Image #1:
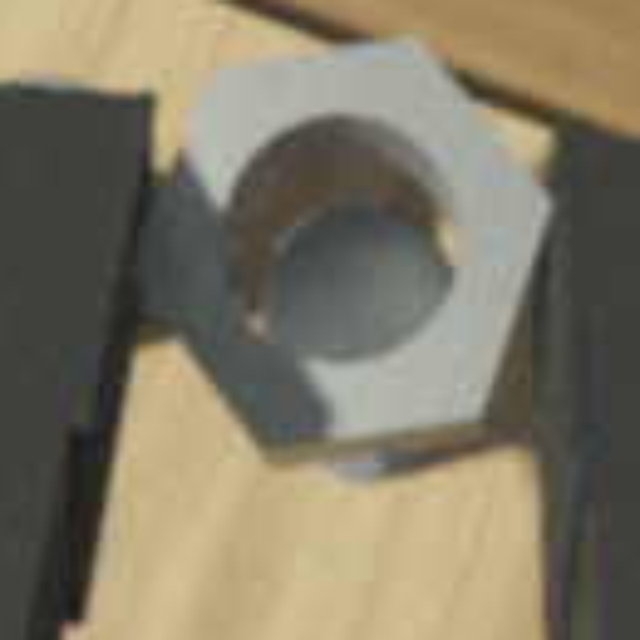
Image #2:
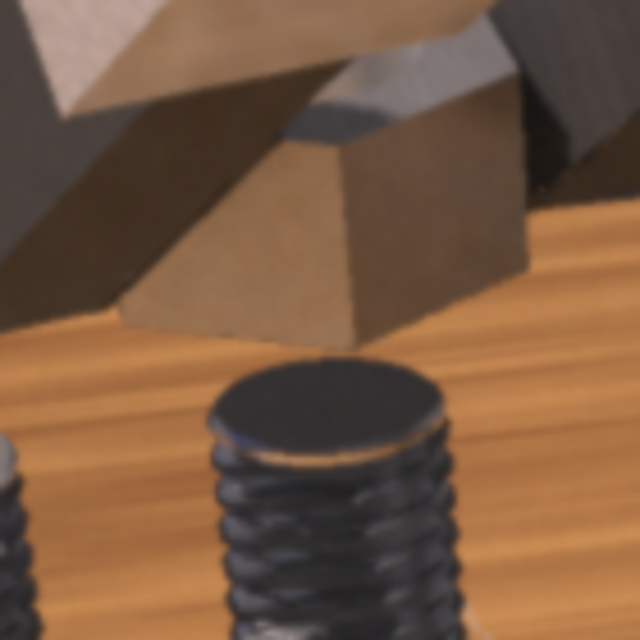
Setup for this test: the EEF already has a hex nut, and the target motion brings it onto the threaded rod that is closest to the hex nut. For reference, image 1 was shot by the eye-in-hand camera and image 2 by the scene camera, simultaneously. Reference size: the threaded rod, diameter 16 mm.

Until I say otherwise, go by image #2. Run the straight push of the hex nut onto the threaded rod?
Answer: Not yet. Tilt the hex nut's top 4.2° away from the camera, pivoting on its leading end. Shift the hex nut 0.6 mm away from the camera. Then guide it straight on.
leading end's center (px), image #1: (348, 269)
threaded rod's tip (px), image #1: (358, 298)
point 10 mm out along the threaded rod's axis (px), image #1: (358, 267)
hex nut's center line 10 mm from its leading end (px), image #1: (342, 245)
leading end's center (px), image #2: (305, 250)
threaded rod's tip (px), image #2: (327, 401)
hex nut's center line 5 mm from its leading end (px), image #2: (298, 176)
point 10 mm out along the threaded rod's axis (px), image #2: (313, 255)
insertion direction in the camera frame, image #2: [0.01, 0.83, 0.56]
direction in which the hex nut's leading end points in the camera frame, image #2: [-0.01, 0.78, 0.62]
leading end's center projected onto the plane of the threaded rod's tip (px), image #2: (320, 406)
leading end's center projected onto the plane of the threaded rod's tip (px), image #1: (349, 302)
